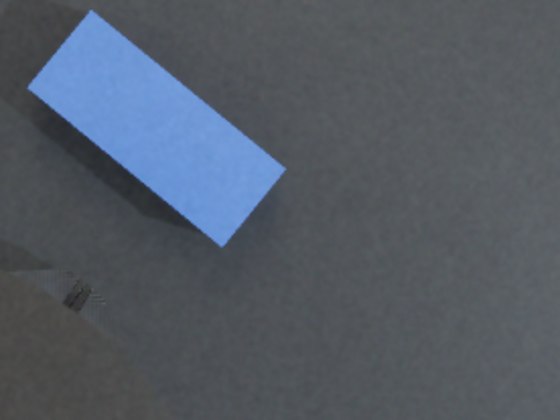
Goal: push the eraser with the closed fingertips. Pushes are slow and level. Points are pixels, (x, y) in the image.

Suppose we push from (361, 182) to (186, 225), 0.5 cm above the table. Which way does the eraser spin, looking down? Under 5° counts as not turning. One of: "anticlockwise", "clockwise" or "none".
clockwise
